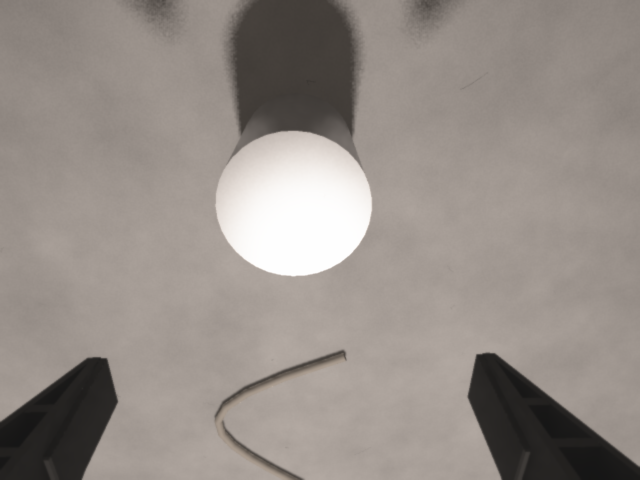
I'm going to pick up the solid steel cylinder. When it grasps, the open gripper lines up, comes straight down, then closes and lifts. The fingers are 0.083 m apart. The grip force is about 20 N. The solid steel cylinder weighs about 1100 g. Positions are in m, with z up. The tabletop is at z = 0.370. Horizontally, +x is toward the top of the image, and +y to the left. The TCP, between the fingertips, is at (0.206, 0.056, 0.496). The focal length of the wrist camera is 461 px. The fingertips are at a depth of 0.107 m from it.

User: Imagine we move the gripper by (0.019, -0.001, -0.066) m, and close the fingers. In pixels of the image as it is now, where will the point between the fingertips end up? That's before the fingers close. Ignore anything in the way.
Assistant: (300, 197)

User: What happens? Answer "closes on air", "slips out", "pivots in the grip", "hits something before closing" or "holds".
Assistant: holds
